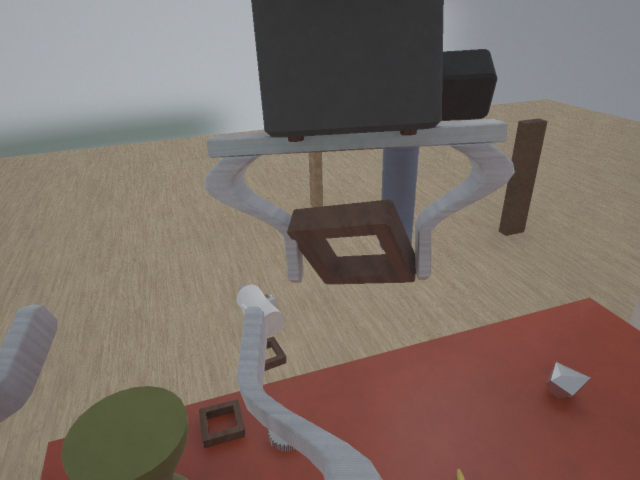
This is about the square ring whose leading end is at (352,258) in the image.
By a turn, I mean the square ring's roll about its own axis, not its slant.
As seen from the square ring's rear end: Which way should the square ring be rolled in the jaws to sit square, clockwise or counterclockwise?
counterclockwise

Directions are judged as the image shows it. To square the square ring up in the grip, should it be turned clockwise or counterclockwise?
clockwise
